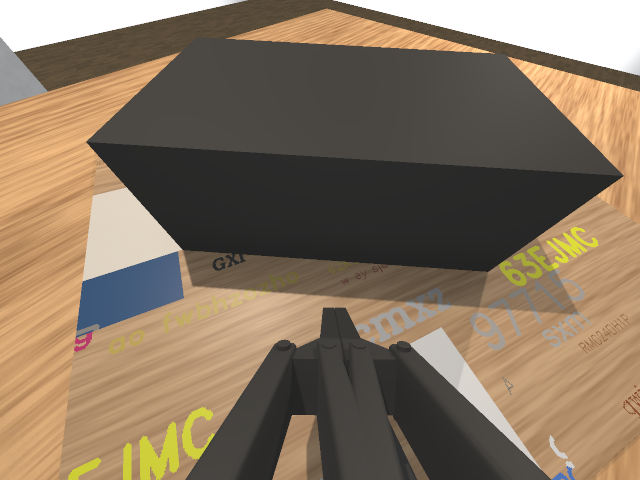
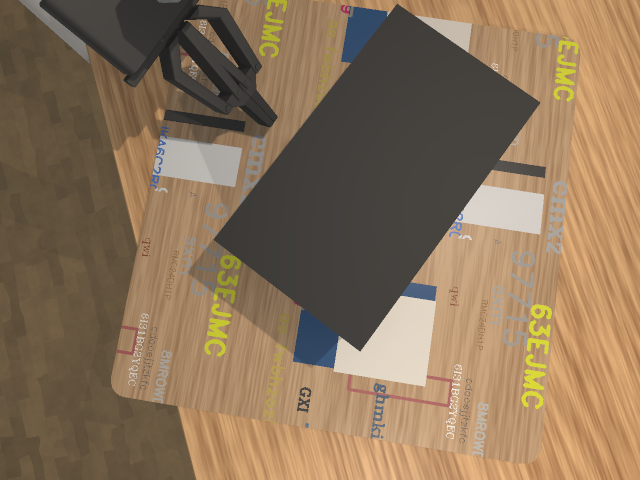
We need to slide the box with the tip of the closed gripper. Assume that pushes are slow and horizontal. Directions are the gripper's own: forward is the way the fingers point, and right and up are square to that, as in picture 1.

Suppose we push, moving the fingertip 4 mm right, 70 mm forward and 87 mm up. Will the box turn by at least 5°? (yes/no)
no

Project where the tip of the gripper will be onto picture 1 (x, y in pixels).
(335, 178)

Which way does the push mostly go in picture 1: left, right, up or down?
up

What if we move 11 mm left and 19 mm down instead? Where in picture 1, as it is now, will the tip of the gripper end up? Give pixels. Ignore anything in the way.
(312, 359)
